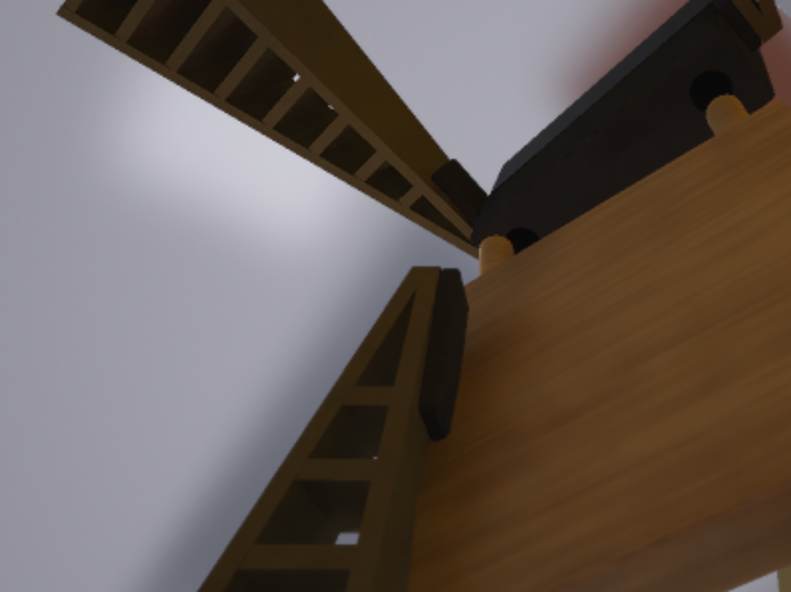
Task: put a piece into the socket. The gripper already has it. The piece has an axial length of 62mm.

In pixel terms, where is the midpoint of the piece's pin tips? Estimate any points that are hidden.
x=604, y=181

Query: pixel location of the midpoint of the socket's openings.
x=610, y=173

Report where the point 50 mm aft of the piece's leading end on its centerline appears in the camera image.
x=668, y=448

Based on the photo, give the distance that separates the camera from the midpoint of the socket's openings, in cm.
11.5 cm

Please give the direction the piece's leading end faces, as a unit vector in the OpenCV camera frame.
[-0.11, -0.60, 0.79]

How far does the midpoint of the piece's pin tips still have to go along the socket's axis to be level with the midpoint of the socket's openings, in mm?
5.9 mm

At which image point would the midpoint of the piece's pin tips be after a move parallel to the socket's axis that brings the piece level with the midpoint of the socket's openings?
x=607, y=165

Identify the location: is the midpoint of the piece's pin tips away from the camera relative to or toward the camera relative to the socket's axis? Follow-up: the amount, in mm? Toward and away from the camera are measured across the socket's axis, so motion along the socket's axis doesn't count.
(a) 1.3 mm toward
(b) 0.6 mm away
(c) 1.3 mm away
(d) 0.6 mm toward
a

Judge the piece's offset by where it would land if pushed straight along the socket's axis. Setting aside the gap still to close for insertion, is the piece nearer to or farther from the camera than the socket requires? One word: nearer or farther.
nearer

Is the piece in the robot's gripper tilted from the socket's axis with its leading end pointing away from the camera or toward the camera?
Toward

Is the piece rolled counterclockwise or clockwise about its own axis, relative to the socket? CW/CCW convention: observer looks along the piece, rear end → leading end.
Clockwise

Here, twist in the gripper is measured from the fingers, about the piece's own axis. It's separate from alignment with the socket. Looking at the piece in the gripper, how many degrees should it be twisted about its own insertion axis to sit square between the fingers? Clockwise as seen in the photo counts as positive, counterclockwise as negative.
32.0°
